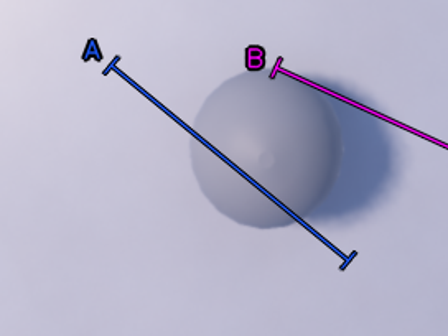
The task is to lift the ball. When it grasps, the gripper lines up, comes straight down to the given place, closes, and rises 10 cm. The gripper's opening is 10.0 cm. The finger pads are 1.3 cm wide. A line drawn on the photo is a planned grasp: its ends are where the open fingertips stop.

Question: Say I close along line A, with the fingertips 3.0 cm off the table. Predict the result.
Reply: It's held firmly, and lifts cleanly.
